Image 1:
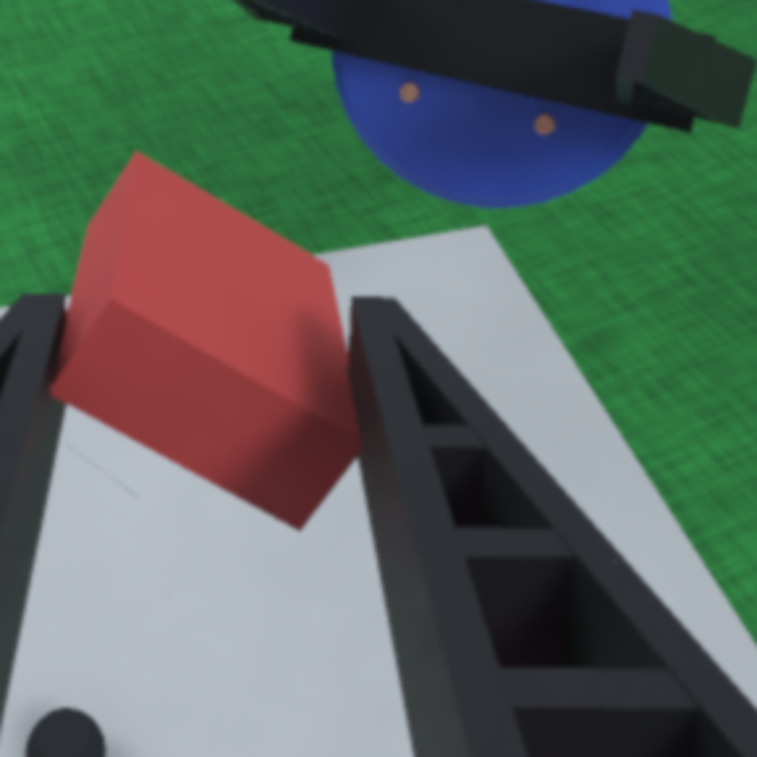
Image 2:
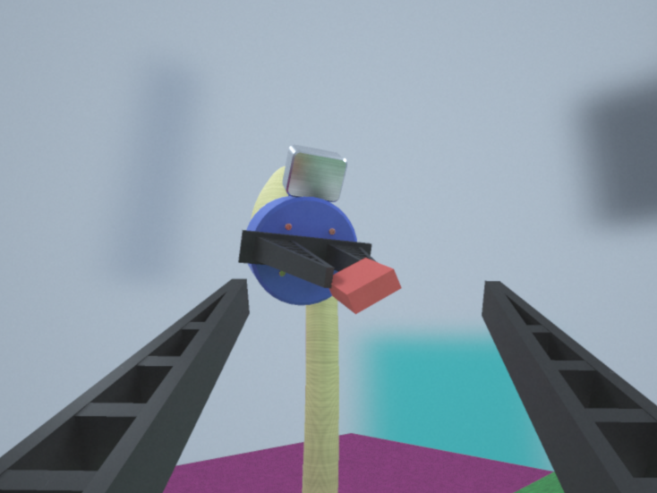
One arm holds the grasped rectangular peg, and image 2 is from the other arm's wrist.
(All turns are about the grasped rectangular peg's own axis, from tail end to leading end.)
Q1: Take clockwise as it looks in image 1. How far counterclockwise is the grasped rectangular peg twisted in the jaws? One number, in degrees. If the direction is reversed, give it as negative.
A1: -32
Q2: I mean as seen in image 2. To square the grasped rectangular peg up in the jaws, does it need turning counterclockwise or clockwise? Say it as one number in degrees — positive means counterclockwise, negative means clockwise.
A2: -32
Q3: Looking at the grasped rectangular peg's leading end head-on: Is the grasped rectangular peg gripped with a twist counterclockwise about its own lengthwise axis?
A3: yes
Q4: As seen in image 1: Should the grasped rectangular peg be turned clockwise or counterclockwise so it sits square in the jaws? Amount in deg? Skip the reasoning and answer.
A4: counterclockwise, 32 degrees
